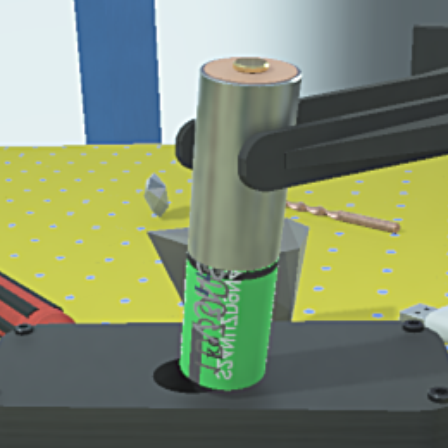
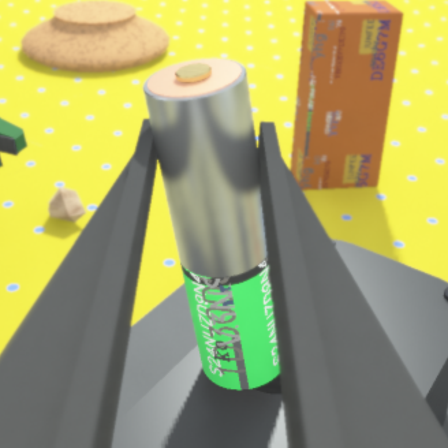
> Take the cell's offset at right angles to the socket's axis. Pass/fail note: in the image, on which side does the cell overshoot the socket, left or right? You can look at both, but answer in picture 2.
Left

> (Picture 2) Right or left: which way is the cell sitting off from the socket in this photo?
left

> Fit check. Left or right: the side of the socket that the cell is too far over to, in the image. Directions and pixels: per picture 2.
Left

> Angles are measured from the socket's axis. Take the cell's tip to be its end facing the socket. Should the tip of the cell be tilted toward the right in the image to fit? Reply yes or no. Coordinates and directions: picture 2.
no

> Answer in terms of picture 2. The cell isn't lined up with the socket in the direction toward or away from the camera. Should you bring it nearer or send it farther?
Farther

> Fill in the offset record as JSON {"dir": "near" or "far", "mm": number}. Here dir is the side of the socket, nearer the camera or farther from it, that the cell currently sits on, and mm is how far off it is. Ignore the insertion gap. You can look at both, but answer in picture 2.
{"dir": "near", "mm": 3.8}
